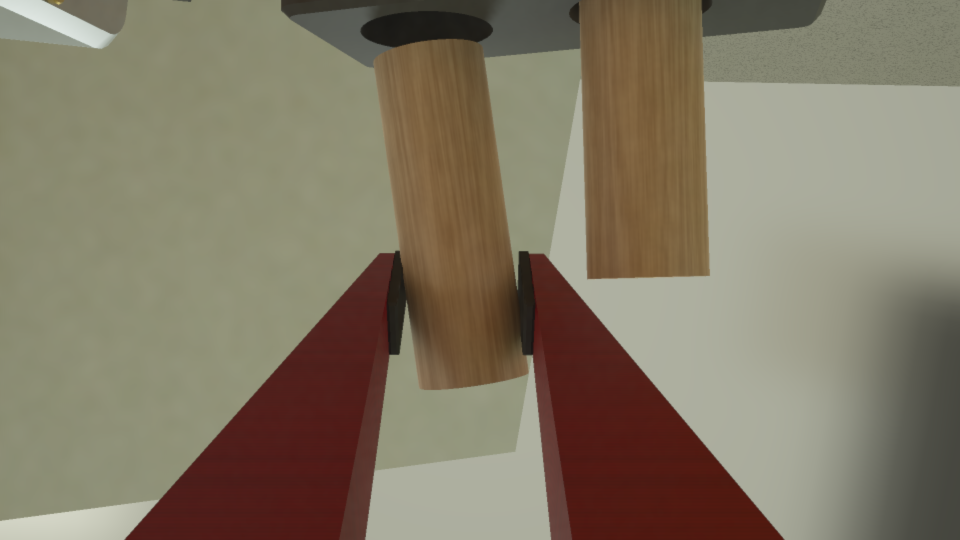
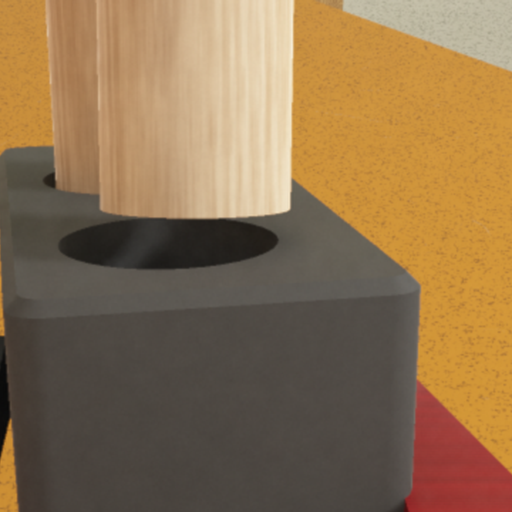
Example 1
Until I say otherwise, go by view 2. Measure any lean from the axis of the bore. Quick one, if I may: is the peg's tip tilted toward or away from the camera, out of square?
Toward
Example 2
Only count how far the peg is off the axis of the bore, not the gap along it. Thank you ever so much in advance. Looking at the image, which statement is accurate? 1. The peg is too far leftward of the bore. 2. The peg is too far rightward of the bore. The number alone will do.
2
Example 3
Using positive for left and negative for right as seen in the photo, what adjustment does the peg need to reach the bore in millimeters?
+2 mm
